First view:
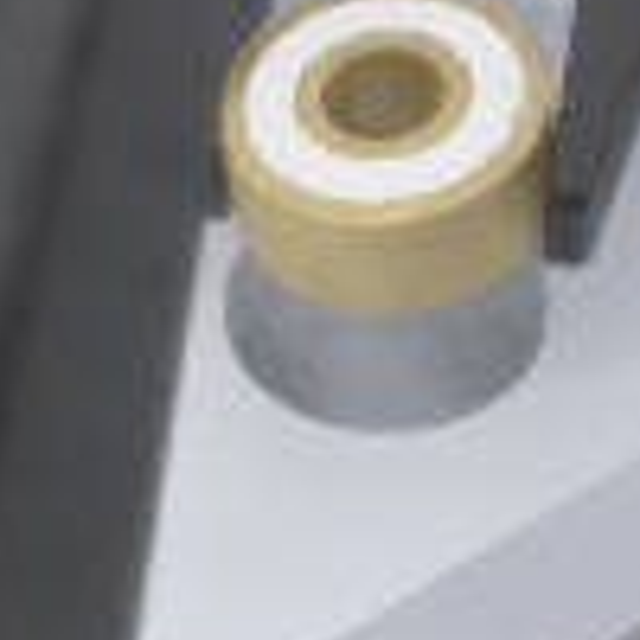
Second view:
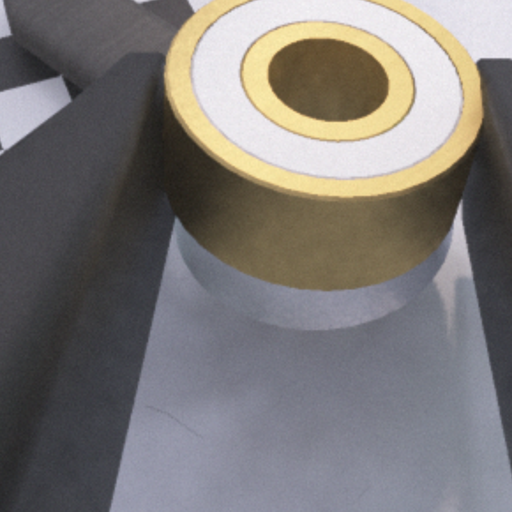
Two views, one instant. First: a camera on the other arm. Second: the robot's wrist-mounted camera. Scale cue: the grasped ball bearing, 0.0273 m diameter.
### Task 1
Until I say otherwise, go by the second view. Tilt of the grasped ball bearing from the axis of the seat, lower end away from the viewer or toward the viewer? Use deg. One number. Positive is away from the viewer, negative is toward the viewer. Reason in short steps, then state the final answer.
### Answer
If it were straight, the grasped ball bearing would be seen about 42° from end-on
It's seen about 44° from end-on
Its top leans 44 - 42 = 2° away from the viewer, so its lower end points toward the viewer
Answer: -2
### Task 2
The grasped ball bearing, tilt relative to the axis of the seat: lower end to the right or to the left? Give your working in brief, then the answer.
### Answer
Lower end at [312, 173]
10 mm back along its center line: [326, 92]
If it were straight, that would be at [313, 94]
The difference has a component of 13.1 px to the right
At about 11.76 px/mm, that's 13.1 / 11.76 = 1.1 mm
Its top leans asin(1.1 / 10) = 6° that way, so its lower end points to the left
Answer: left
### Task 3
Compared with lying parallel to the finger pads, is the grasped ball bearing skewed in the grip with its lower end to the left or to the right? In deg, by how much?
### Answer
left, 6°
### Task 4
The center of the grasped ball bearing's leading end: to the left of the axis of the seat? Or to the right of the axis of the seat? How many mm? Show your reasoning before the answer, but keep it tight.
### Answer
Lower end at [312, 173], seat at [314, 214]
Gap along the axis ≈ 10.7 mm
Pushed straight in, it lands at [312, 245]
Its miss has a component of 1.9 px to the left
Scale that way ≈ 10.04 px/mm
Offset = 1.9 / 10.04 = 0.2 mm
Answer: left, 0.2 mm
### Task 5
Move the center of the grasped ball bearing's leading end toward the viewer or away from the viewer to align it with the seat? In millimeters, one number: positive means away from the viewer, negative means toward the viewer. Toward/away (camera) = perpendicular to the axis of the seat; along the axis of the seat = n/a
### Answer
3.9
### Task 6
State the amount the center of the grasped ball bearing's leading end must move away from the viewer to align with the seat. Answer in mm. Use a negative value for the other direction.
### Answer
3.9
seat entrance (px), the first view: [386, 304]
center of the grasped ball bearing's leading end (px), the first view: [397, 187]
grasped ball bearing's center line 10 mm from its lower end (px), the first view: [385, 107]
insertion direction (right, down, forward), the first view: [-0.06, 0.72, 0.69]
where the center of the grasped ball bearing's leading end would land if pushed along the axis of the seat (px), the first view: [396, 270]
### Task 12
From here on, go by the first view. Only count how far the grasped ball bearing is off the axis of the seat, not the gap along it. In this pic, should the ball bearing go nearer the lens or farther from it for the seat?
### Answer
Nearer
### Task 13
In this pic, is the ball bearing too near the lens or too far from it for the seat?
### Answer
Too far
